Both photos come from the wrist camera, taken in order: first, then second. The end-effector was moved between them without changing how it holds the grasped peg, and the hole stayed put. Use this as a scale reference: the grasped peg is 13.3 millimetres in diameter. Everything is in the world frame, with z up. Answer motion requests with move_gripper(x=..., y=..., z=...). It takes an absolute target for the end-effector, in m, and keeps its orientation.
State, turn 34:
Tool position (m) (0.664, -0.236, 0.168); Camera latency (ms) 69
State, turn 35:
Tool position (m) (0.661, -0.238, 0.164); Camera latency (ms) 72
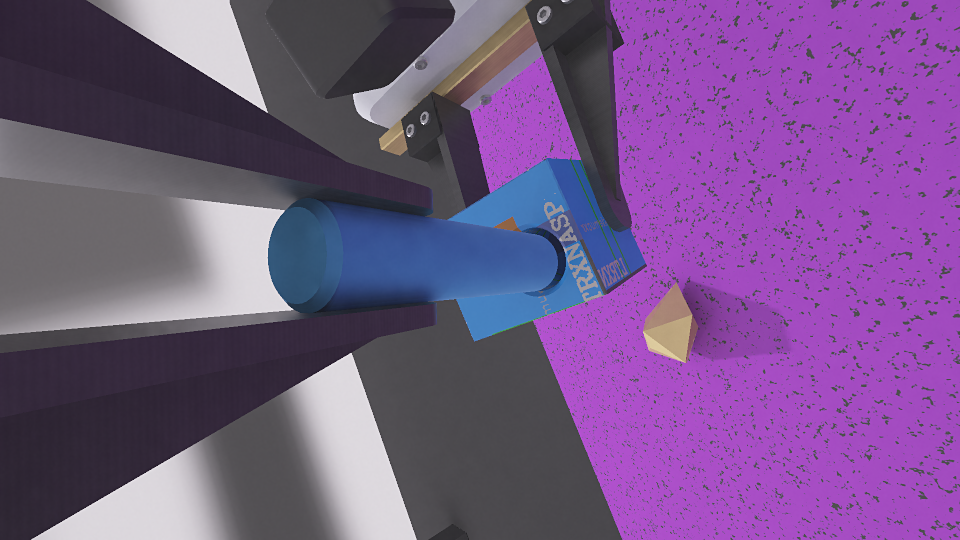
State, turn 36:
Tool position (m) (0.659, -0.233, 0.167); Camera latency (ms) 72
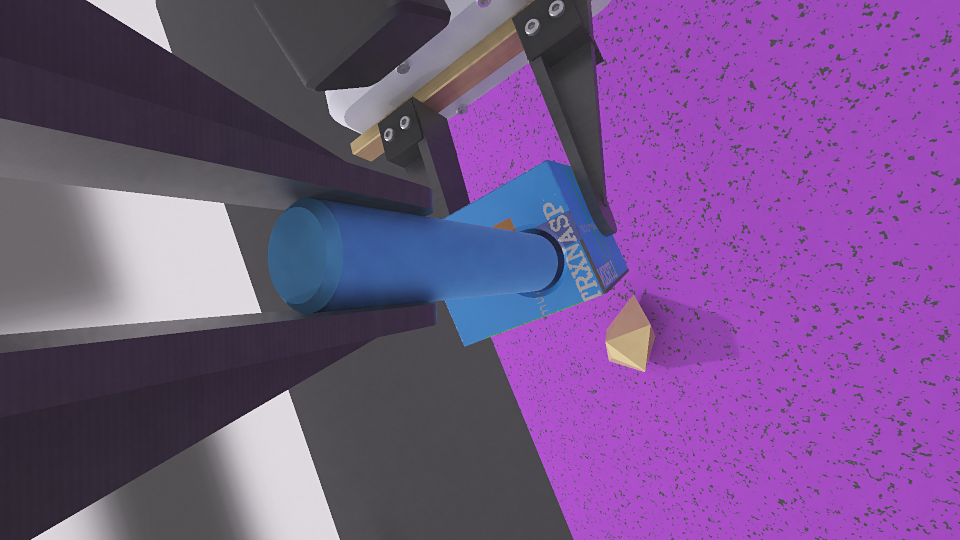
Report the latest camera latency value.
72 ms
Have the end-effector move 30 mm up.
move_gripper(x=0.659, y=-0.233, z=0.197)
